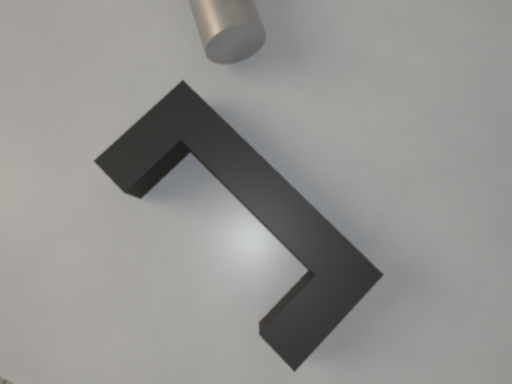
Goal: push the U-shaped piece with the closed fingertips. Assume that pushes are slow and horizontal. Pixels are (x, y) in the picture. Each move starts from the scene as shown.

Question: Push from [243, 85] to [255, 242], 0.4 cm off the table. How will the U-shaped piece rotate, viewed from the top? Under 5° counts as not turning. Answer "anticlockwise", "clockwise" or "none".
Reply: none

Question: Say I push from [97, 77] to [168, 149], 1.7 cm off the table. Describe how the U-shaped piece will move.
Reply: It slides along with almost no turn.

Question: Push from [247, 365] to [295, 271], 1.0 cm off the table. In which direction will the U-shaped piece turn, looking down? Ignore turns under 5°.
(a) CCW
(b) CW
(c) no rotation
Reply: a

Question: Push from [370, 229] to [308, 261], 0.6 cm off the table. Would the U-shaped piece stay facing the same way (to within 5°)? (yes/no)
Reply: no

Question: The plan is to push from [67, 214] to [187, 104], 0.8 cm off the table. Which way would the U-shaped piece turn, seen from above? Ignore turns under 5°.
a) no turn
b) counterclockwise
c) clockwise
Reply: c

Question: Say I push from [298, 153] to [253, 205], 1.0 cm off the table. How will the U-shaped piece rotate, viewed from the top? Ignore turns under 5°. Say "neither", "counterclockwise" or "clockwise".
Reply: neither

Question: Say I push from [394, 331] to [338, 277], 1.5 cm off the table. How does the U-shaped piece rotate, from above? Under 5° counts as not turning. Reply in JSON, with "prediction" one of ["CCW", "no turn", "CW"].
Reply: {"prediction": "no turn"}

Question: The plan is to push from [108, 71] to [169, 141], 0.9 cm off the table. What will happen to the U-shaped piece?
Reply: It slides along with almost no turn.

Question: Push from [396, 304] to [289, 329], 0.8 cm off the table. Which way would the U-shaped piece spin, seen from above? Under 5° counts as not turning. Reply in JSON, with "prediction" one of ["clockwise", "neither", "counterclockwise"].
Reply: {"prediction": "clockwise"}
